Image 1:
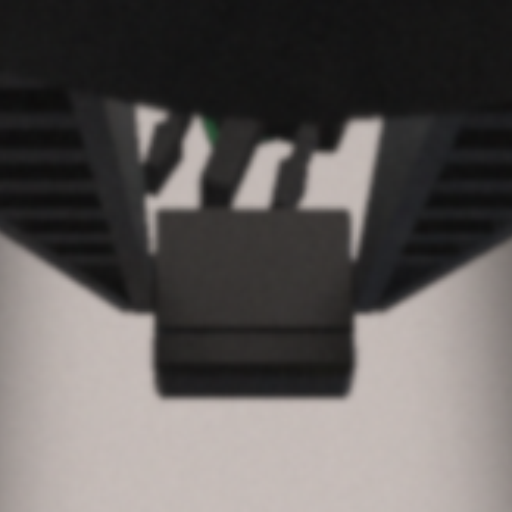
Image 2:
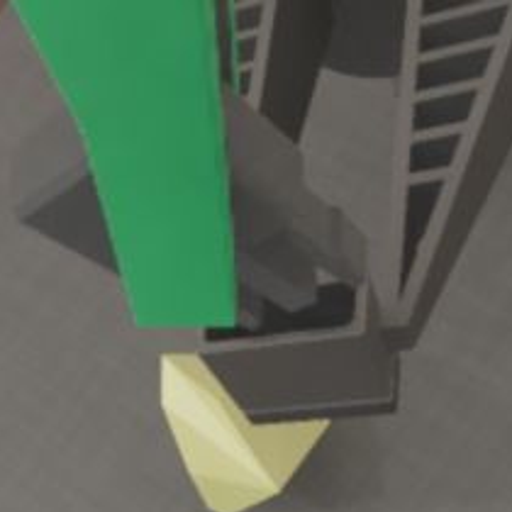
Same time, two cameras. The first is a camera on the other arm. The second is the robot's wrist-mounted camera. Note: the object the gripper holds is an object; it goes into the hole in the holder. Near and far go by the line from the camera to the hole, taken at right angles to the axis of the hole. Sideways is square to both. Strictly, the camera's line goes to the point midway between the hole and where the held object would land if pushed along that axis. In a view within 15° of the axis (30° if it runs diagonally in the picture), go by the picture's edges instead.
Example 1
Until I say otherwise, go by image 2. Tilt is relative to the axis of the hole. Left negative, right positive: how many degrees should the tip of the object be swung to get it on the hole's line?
-21°
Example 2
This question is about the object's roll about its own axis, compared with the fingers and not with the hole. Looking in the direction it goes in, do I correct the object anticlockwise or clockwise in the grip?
anticlockwise
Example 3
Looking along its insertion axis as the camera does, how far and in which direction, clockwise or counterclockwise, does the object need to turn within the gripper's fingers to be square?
It needs to turn 10° counterclockwise in the fingers.
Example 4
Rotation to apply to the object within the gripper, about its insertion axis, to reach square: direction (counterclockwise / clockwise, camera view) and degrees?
counterclockwise, 10°
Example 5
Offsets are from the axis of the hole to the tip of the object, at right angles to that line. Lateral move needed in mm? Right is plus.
-5 mm
